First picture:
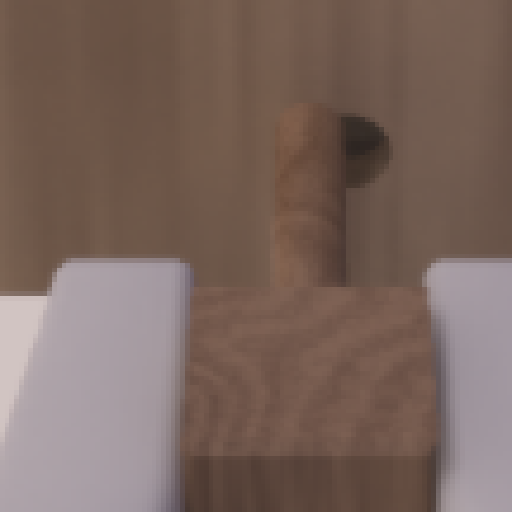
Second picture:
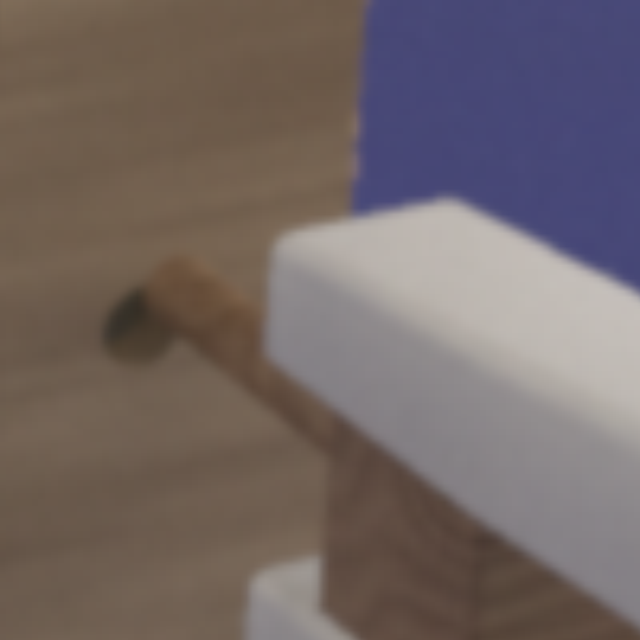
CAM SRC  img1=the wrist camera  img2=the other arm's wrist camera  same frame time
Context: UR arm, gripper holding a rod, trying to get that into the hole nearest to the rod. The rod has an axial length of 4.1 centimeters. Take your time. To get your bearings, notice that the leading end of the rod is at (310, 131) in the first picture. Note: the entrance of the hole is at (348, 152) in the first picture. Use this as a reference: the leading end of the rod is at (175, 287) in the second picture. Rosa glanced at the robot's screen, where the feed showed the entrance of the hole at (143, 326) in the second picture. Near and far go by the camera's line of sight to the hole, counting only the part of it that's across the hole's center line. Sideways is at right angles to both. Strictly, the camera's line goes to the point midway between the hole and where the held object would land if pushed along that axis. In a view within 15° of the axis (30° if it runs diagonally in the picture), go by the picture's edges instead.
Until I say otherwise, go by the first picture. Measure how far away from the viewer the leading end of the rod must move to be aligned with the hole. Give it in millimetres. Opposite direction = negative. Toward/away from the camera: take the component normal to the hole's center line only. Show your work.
The first picture: tip at (310, 131), hole at (348, 152)
The second picture: tip at (175, 287), hole at (143, 326)
Let g be the gap along the axis, d the offset away from the first picture's camera, and s the offset to the right in the first picture
s ≈ -2.4 mm
In the first picture it looks -1.3 mm out along the axis: 0.52 g + 0.85 d + 0.01 s = -1.3
In the second picture it looks 0.0 mm out along the axis: 0.64 g - 0.55 d + 0.54 s = 0.0
Solving: g = 0.5 mm, d = -1.8 mm
Answer: 1.8
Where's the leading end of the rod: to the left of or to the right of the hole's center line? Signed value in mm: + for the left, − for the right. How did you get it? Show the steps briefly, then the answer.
Tip at (310, 131), hole at (348, 152)
Gap along the axis ≈ 0.5 mm
Pushed straight in, it lands at (310, 127)
Its miss has a component of 37.8 px to the left
Scale that way ≈ 15.89 px/mm
Offset = 37.8 / 15.89 = 2.4 mm
Answer: 2.4
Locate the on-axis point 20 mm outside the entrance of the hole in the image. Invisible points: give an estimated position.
(352, 334)
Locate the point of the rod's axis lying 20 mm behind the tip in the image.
(310, 313)
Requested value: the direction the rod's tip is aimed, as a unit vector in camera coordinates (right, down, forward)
[0.00, -0.44, 0.90]
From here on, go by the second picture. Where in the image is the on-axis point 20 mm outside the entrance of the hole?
(323, 472)
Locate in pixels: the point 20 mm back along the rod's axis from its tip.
(359, 432)
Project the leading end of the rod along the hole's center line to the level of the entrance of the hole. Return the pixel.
(171, 284)
